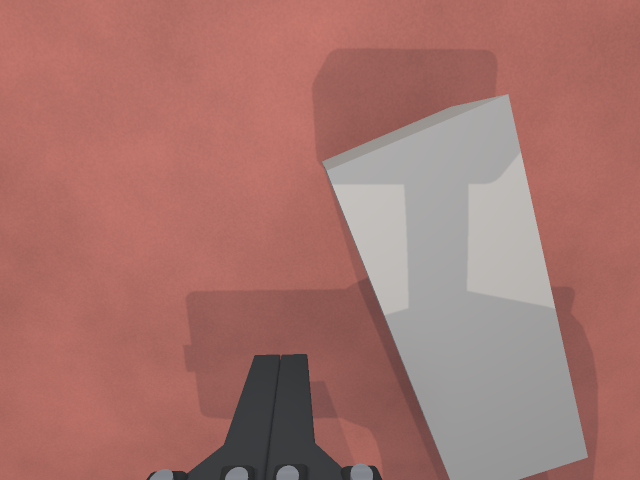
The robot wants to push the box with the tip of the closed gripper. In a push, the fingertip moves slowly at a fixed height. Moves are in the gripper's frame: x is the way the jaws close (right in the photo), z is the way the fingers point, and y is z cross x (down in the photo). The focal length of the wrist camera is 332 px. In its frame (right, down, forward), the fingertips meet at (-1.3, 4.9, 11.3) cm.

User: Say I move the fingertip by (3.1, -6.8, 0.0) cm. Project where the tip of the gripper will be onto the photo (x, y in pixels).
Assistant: (384, 182)

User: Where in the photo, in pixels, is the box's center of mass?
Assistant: (454, 309)

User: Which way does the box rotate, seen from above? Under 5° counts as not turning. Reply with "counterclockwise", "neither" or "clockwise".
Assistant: clockwise
